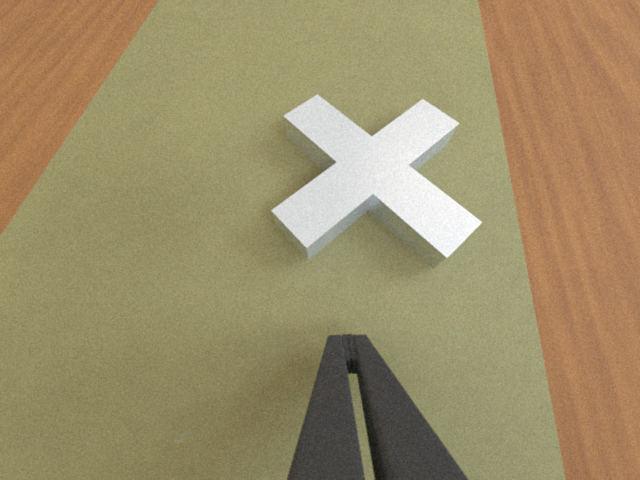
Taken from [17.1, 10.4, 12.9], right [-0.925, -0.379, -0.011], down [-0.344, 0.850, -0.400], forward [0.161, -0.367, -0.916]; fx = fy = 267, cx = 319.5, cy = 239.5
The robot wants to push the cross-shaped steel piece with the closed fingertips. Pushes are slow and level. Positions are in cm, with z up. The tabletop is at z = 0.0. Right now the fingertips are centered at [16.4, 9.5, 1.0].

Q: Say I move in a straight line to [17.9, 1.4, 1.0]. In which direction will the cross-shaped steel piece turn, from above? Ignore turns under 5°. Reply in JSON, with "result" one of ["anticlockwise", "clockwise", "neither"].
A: {"result": "neither"}
